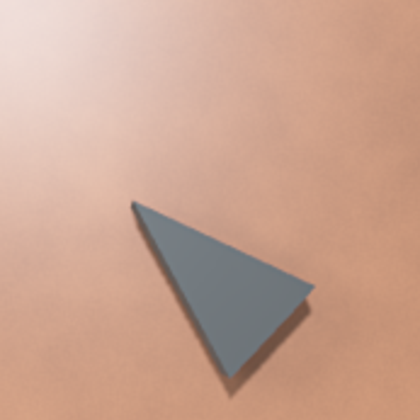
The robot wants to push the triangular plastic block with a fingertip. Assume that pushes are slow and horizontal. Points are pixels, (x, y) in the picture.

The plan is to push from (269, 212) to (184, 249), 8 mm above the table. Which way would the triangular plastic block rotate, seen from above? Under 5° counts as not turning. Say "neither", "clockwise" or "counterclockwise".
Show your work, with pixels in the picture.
In the picture, it goes mostly left.
The center of mass is at (222, 288).
The push's line passes above the center of mass.
Pushing left, above the center of mass, turns it counterclockwise.
Answer: counterclockwise
